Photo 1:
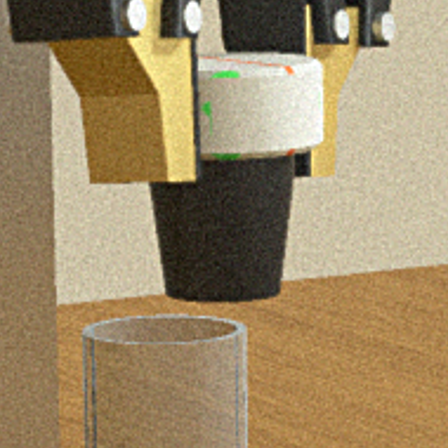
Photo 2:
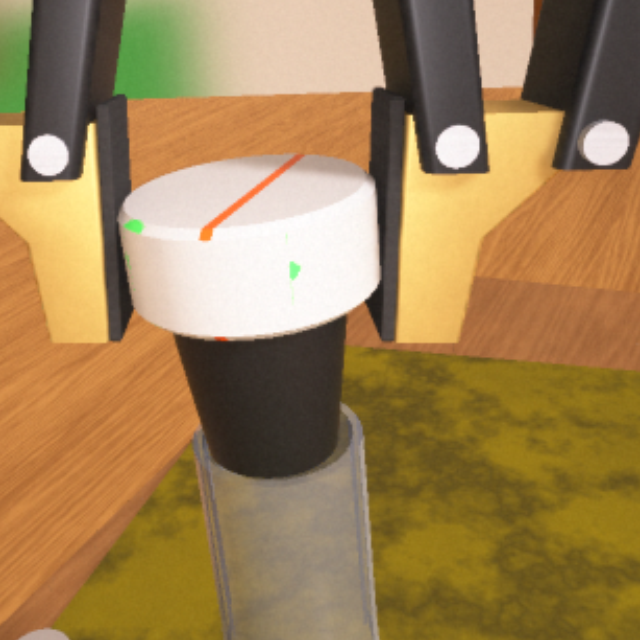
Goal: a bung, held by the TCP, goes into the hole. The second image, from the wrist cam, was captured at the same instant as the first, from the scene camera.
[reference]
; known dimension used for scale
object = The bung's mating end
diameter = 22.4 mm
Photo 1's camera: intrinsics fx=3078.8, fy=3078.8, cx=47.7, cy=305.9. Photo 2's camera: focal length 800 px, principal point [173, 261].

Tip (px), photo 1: [223, 293]
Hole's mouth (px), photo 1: [163, 329]
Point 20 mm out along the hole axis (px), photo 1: [161, 203]
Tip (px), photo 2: [272, 438]
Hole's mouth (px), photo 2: [276, 433]
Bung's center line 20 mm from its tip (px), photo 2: [256, 305]
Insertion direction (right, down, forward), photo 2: [0.15, 0.92, 0.35]
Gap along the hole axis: 6.6 mm
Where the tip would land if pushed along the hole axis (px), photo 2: [277, 478]
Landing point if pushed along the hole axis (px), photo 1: [223, 335]
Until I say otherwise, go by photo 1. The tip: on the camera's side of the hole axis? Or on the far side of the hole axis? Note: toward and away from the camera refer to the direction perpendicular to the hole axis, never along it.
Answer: Camera's side
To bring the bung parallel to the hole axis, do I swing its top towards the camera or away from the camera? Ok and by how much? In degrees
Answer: 0°
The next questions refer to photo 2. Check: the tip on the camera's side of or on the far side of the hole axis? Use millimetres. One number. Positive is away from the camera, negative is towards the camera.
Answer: -11.1
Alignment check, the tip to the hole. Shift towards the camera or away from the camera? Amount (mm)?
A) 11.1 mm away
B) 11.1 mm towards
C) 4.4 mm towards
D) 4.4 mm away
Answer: A
